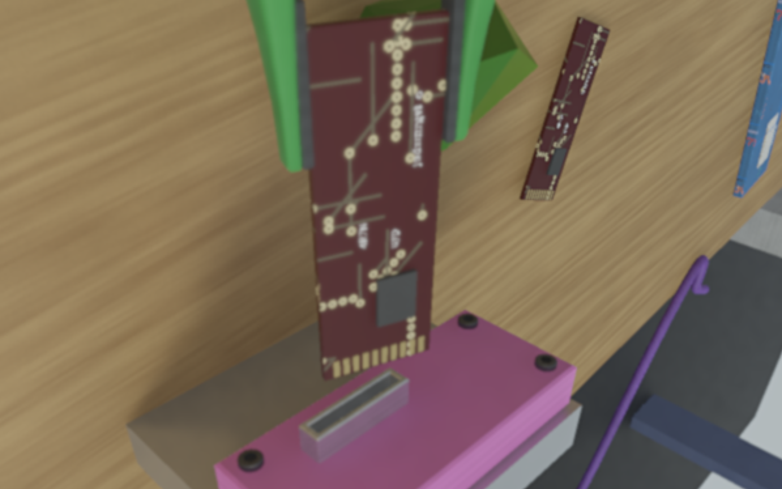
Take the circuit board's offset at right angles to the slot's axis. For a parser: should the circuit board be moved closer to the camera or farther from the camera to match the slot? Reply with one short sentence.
It should be moved farther from the camera.
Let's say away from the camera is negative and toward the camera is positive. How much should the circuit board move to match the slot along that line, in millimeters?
-5.1 mm
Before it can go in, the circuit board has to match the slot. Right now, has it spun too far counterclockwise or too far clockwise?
clockwise
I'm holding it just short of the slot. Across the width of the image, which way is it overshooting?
To the right.
